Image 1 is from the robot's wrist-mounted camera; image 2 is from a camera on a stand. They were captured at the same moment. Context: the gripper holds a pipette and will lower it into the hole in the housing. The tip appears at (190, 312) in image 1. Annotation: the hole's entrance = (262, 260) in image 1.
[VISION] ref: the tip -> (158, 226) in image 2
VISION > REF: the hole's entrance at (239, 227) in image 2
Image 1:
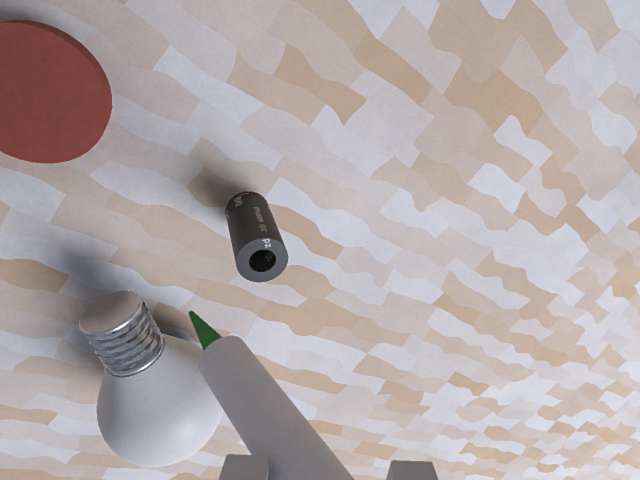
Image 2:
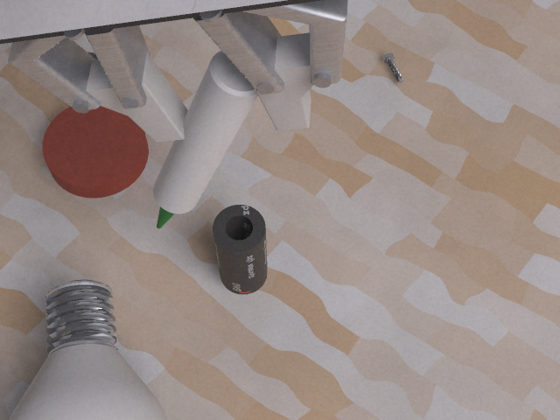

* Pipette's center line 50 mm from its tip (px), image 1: (260, 410)
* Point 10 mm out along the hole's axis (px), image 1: (267, 275)
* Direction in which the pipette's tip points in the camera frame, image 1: [-0.59, -0.41, 0.70]
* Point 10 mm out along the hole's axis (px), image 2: (237, 215)
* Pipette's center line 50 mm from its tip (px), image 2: (194, 157)
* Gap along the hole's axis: 15 mm
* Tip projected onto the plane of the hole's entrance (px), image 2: (163, 243)
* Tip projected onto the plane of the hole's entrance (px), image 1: (189, 287)

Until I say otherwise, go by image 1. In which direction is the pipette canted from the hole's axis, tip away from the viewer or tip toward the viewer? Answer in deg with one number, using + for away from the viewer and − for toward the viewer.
0.7

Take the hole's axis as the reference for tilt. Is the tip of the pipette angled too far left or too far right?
Too far left

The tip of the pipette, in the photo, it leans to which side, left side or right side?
left

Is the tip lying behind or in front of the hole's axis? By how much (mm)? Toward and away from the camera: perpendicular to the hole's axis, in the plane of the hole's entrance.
Behind, 7 mm
